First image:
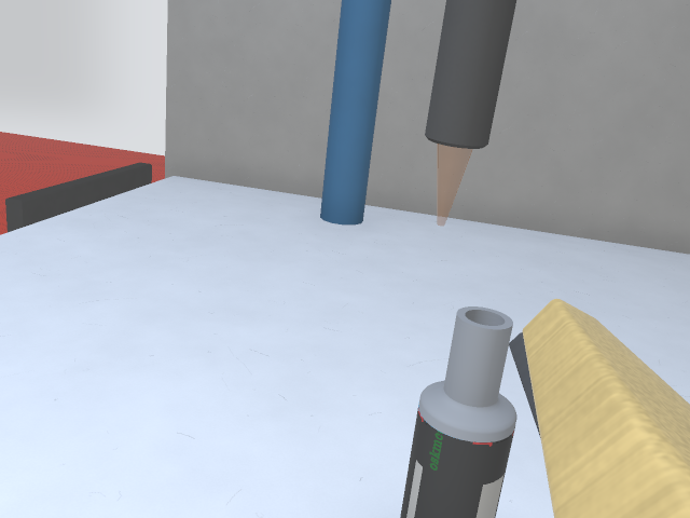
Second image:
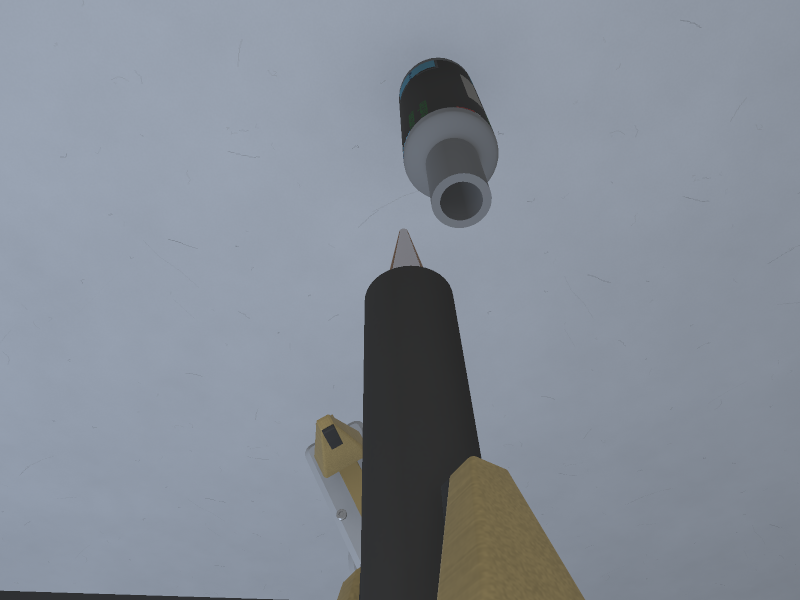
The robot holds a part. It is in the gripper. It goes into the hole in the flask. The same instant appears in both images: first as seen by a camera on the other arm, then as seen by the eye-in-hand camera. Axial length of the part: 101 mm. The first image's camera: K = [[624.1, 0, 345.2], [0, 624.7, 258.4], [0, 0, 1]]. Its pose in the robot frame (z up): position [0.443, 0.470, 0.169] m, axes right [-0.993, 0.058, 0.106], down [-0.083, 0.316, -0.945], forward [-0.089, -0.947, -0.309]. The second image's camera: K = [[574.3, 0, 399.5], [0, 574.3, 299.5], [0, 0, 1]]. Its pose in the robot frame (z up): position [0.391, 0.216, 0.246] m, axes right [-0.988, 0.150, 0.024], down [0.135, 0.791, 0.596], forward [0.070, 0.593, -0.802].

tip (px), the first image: (440, 225)
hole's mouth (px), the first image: (484, 317)
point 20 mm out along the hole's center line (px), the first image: (496, 256)
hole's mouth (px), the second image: (461, 201)
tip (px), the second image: (403, 232)
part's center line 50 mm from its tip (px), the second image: (415, 385)
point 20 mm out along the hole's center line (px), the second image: (470, 236)
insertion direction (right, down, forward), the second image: [-0.02, -0.60, 0.80]
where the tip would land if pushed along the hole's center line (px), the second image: (400, 185)
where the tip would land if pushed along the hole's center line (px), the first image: (428, 303)

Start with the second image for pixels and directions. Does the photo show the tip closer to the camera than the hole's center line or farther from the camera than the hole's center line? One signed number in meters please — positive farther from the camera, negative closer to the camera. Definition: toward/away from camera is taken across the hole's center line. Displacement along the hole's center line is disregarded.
-0.0081

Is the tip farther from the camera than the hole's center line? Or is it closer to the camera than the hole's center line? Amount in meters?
closer, 0.0081 m

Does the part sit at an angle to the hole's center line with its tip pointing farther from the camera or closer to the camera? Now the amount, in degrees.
closer, 3 degrees

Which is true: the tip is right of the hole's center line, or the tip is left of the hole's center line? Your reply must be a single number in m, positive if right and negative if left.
-0.0163

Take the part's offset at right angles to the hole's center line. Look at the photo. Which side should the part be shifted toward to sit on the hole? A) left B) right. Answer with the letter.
B

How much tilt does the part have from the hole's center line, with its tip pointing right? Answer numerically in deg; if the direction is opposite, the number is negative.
0
